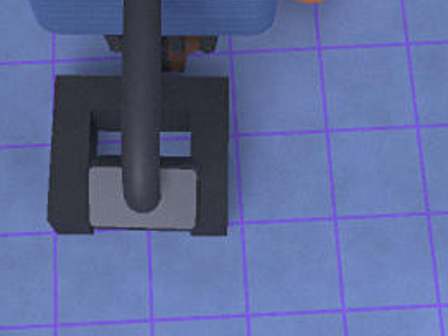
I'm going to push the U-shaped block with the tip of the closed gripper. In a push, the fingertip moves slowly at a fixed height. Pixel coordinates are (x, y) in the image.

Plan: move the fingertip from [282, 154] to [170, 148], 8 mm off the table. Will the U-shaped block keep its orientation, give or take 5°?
Yes.
